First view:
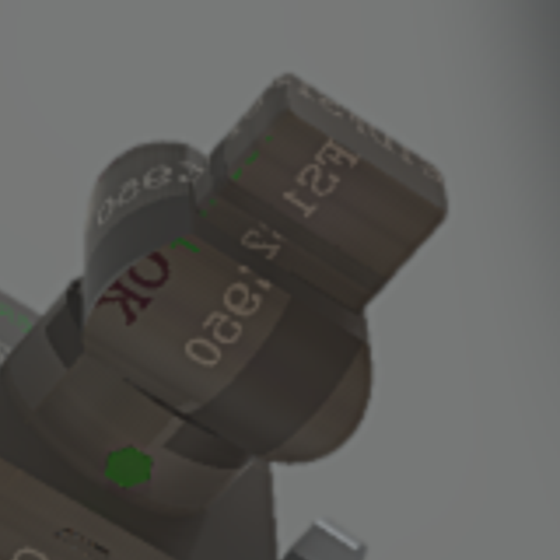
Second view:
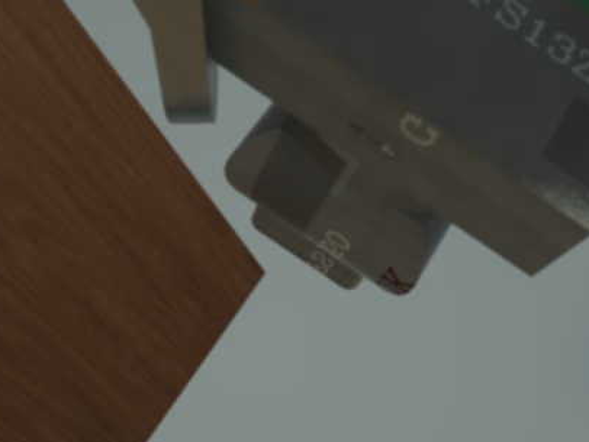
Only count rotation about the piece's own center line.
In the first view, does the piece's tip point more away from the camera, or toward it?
toward

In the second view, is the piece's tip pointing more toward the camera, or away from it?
away

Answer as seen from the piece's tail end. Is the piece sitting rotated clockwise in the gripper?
yes
